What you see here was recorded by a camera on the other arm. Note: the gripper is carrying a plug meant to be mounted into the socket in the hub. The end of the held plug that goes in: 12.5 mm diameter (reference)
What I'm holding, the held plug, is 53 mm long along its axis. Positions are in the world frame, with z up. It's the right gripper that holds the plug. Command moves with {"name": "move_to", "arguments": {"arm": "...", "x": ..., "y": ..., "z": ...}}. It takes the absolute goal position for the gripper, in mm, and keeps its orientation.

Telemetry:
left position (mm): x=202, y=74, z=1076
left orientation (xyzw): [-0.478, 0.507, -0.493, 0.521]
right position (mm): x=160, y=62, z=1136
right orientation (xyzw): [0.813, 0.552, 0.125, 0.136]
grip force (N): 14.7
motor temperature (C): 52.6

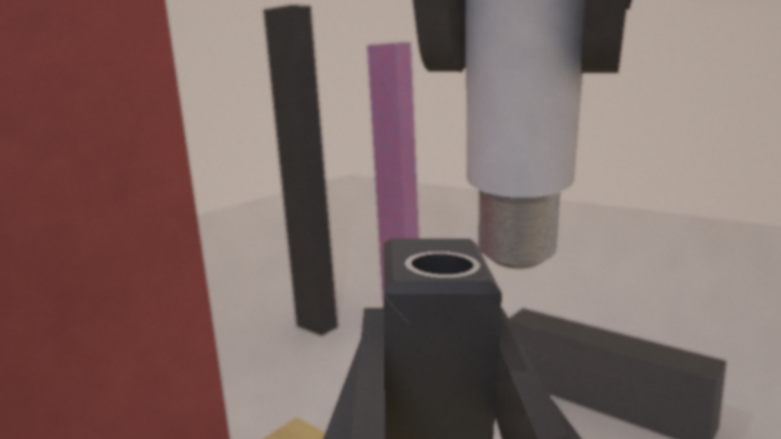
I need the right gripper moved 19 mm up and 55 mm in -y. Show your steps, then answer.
Now at x=160, y=62, z=1136
Move by x=0, y=-55, z=19
x: 160 + 0 = 160
y: 62 - 55 = 7
z: 1136 + 19 = 1155
=> {"name": "move_to", "arguments": {"arm": "right", "x": 160, "y": 7, "z": 1155}}
